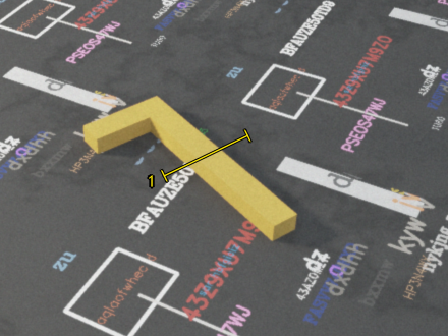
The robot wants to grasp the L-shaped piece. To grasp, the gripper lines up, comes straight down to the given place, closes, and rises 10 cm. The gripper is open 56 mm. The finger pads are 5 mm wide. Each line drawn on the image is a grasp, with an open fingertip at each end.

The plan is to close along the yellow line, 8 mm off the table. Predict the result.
It's held firmly, and lifts cleanly.
